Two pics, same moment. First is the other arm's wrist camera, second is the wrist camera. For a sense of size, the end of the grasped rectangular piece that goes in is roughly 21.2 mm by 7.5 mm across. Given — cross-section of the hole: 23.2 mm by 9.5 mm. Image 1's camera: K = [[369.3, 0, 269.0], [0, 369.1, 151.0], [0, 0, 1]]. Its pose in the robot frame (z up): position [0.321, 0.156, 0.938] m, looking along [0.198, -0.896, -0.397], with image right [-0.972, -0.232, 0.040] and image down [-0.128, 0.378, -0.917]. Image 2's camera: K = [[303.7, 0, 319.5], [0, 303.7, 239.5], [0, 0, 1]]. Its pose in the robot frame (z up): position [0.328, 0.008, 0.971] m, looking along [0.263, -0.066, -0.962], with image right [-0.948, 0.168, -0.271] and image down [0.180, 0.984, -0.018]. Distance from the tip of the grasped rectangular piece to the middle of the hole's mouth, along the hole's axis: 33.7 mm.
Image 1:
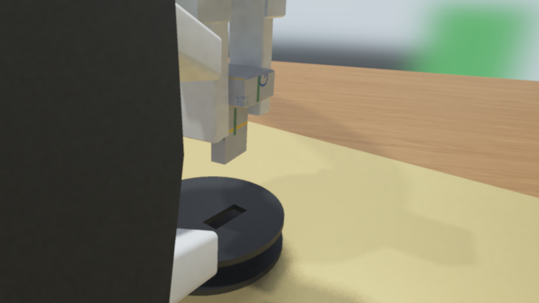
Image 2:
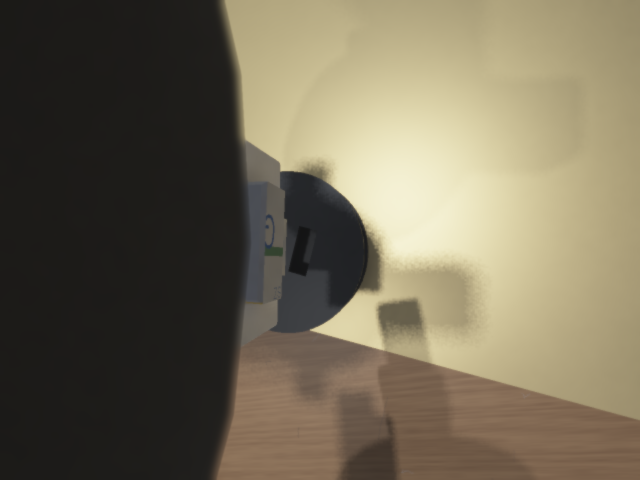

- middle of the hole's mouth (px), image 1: (225, 216)
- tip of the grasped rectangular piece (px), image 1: (229, 155)
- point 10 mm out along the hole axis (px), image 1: (225, 199)
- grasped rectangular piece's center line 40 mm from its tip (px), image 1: (231, 73)
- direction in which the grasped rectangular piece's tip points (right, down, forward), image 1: [-0.06, 0.93, 0.36]
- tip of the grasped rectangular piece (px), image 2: (276, 247)
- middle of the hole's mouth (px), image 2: (302, 251)
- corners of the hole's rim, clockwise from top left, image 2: (299, 225), (317, 230), (305, 276), (288, 271)
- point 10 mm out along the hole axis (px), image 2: (295, 251)
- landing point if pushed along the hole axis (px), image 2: (304, 246)
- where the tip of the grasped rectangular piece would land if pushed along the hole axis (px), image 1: (229, 214)
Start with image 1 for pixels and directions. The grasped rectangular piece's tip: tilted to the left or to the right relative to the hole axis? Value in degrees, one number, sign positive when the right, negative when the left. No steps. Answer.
-1
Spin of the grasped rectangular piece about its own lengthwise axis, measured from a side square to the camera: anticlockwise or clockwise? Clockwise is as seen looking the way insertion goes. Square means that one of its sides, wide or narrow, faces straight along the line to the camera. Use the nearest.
clockwise
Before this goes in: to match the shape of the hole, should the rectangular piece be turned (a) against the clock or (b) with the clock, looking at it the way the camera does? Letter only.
b
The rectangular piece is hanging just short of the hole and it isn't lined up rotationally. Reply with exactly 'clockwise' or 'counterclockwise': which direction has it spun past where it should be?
counterclockwise
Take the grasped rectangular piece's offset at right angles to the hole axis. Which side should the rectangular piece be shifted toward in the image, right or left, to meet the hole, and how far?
Left, 2.1 mm
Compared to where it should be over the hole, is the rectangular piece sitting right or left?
right
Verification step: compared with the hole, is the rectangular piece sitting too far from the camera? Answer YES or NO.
YES
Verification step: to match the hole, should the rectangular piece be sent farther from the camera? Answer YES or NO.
NO
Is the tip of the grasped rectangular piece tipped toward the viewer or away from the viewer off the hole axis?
toward
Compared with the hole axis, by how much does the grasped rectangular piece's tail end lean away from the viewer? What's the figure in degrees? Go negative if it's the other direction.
+2
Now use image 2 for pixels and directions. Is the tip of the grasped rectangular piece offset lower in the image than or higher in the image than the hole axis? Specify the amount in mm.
higher, 2.1 mm
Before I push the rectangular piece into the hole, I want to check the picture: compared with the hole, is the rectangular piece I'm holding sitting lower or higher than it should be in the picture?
higher
